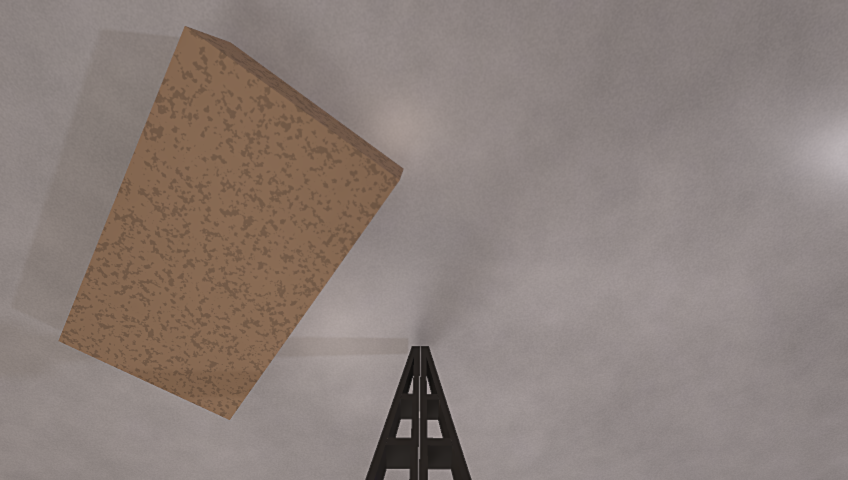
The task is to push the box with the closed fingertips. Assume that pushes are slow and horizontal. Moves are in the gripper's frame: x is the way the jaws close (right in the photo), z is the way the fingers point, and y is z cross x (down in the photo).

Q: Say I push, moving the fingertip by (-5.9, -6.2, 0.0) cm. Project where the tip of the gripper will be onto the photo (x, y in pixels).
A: (247, 204)

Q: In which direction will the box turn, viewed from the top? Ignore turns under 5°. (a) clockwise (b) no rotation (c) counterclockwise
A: c

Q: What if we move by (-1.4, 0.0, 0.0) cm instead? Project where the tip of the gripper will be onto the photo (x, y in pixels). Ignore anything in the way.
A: (386, 353)

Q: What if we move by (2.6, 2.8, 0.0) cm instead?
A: (478, 405)
